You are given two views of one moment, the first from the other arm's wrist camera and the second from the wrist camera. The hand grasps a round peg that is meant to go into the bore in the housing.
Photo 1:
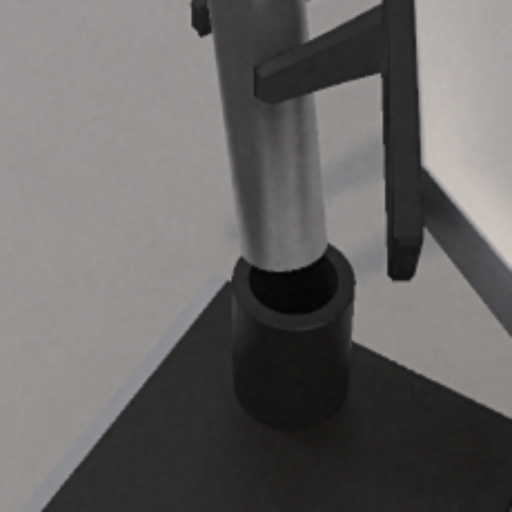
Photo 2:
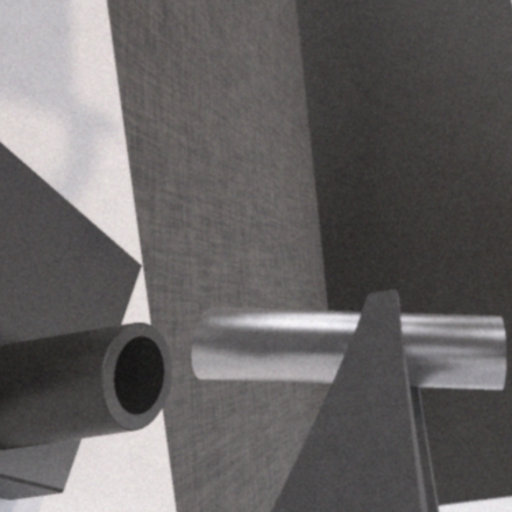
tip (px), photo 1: (283, 242)
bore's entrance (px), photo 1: (293, 279)
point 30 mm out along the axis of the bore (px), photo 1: (296, 190)
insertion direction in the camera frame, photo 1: [0.02, 0.78, 0.63]
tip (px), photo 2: (208, 342)
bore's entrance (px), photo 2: (140, 374)
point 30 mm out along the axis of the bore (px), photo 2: (242, 358)
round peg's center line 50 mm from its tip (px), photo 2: (383, 348)
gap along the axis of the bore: 19.0 mm
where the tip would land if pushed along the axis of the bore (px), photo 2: (146, 352)
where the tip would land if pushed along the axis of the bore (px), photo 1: (282, 298)
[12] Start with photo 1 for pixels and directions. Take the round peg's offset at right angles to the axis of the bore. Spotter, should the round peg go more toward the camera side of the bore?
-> No
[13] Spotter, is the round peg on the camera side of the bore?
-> Yes
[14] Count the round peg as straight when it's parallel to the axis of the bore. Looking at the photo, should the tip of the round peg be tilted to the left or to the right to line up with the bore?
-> To the left.
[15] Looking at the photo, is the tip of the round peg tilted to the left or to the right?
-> To the right.
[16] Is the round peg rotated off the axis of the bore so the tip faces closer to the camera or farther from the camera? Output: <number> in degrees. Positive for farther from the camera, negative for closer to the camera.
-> -11
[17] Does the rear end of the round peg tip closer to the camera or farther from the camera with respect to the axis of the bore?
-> farther
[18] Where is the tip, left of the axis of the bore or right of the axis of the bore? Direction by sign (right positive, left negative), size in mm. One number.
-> -2.5
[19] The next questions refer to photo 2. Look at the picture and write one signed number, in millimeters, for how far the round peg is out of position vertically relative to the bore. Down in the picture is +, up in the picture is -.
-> -5.8 mm
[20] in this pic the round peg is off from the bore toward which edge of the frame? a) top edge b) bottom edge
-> a
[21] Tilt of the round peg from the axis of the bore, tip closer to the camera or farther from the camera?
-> closer
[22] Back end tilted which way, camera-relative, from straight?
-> Away from the camera.
